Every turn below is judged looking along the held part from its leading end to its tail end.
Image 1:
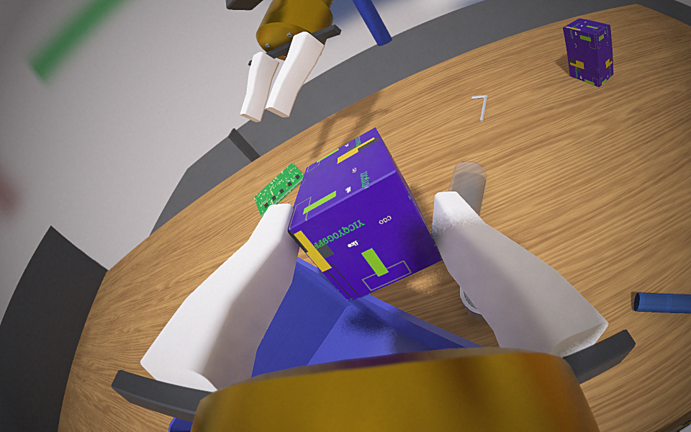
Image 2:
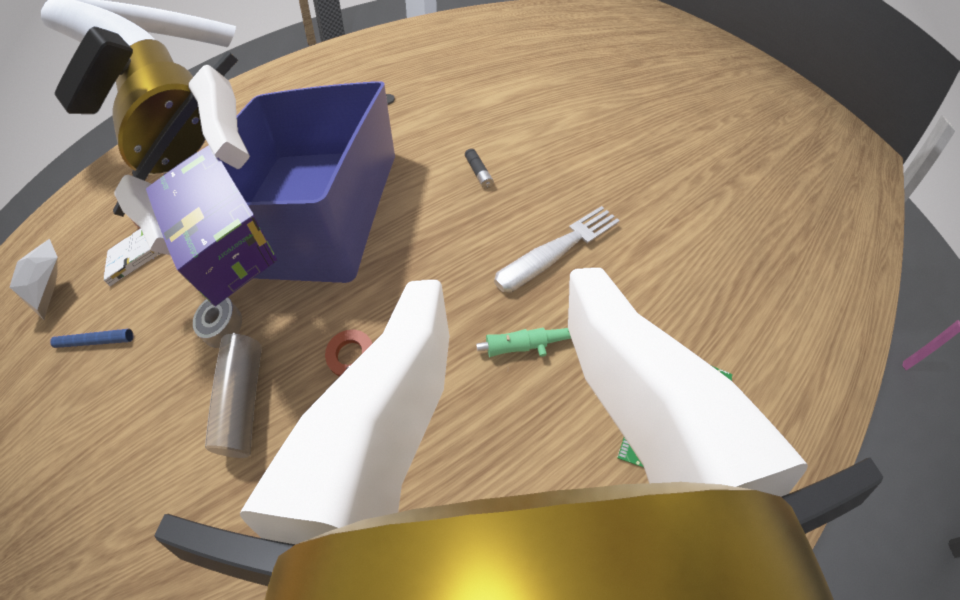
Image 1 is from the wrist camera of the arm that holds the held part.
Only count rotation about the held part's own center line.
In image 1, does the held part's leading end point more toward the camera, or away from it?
away
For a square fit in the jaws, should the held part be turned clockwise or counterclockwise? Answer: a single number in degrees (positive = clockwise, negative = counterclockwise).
-26.6
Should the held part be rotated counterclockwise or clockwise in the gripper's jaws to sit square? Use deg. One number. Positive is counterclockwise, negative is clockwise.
26.6
